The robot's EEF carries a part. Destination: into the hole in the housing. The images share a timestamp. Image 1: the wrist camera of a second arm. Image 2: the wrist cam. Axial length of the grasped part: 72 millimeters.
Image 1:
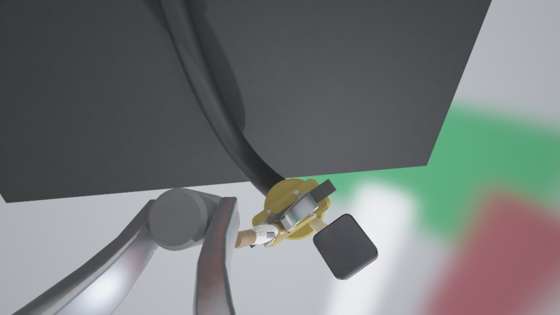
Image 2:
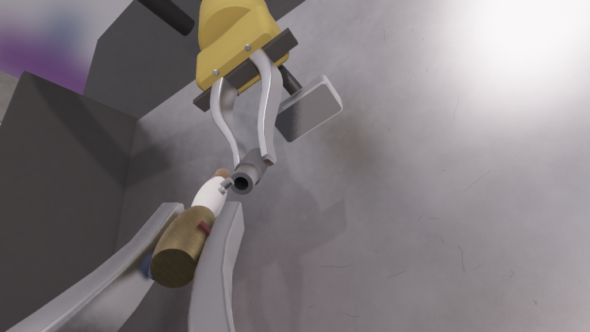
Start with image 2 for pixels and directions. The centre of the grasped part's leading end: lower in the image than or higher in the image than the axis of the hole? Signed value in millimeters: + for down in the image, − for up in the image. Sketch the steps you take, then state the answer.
Tip at (223, 174), hole at (241, 183)
Gap along the axis ≈ 12.2 mm
Pushed straight in, it lands at (231, 165)
Its miss has a component of 17.7 px up in the image
Scale that way ≈ 1.87 px/mm
Offset = 17.7 / 1.87 = 9.5 mm
Answer: -9.5
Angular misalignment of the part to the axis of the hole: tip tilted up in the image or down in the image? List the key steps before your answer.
Tip at (223, 174)
50 mm back along its center line: (198, 222)
If it were straight, that would be at (162, 240)
The difference has a component of 18.2 px up in the image
At about 3.13 px/mm, that's 18.2 / 3.13 = 5.8 mm
Its back end leans asin(5.8 / 50) = 7° that way, so its tip points down in the image
Answer: Down
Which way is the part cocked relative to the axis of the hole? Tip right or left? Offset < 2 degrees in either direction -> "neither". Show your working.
Tip at (223, 174)
50 mm back along its center line: (198, 222)
If it were straight, that would be at (162, 240)
The difference has a component of 36.4 px right
At about 3.45 px/mm, that's 36.4 / 3.45 = 10.6 mm
Its back end leans asin(10.6 / 50) = 12° that way, so its tip points left
Answer: Left
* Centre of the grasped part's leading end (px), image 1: (235, 240)
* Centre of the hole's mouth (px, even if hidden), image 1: (223, 217)
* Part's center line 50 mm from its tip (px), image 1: (274, 230)
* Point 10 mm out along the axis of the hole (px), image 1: (230, 216)
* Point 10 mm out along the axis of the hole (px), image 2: (235, 192)
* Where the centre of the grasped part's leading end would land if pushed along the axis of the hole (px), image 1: (227, 243)
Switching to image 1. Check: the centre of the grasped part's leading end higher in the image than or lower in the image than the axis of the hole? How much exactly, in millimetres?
Lower, 10.3 mm
